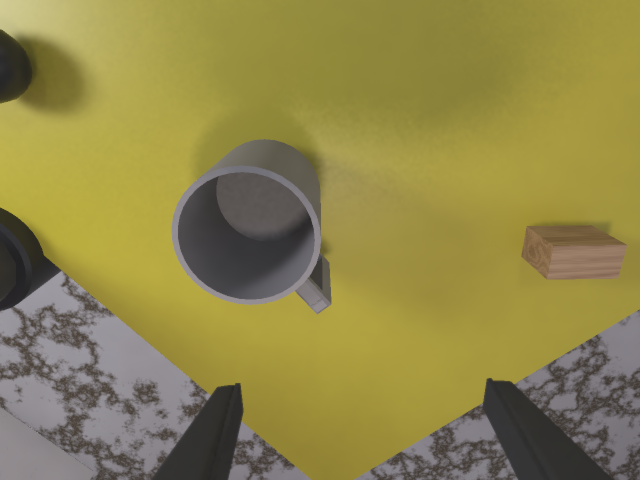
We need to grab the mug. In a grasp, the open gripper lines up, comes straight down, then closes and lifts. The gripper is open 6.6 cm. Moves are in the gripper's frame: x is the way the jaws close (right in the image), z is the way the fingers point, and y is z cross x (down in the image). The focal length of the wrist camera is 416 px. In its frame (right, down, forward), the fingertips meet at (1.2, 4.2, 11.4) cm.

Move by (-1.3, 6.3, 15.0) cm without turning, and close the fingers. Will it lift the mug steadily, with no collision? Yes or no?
No

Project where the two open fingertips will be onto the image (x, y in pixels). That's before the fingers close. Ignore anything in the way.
(270, 309) and (370, 307)

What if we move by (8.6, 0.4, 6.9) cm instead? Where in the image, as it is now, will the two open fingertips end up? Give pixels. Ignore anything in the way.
(471, 285) and (625, 282)
